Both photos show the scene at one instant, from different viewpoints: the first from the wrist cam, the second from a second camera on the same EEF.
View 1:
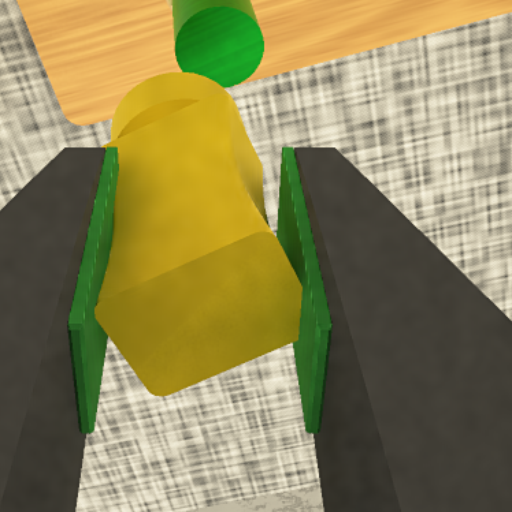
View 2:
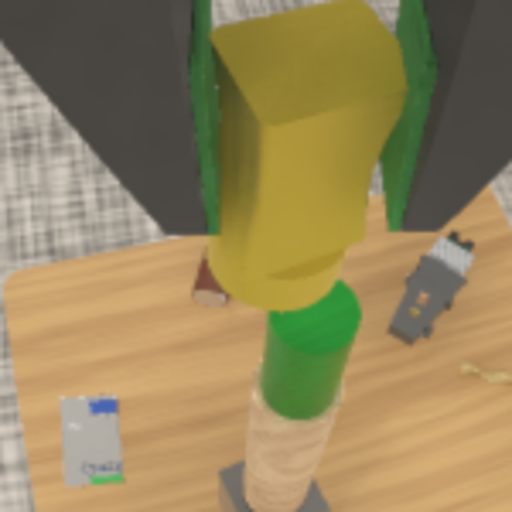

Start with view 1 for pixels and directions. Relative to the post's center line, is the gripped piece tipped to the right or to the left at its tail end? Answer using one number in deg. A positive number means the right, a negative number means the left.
+4
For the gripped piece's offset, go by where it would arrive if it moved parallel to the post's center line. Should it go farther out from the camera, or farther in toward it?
Farther in toward the camera, 2.1 mm.
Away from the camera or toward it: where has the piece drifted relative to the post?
Away from it
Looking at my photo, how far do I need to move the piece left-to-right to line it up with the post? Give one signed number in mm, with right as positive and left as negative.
+10.3 mm
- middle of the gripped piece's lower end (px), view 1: [176, 130]
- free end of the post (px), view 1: [219, 48]
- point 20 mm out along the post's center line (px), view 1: [228, 90]
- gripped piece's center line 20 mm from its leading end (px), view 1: [187, 194]
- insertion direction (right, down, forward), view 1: [-0.05, -0.44, 0.90]
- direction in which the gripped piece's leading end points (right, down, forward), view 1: [-0.12, -0.42, 0.90]
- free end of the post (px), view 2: [315, 311]
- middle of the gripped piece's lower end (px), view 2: [274, 251]
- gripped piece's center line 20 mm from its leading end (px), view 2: [289, 181]
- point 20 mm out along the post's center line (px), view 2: [325, 262]
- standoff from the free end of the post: 28.7 mm
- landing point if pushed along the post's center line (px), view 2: [266, 325]
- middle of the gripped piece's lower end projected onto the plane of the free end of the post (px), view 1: [173, 63]
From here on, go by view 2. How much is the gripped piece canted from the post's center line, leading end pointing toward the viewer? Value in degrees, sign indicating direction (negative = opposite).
+1
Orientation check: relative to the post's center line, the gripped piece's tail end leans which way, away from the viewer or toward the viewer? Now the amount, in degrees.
1° away
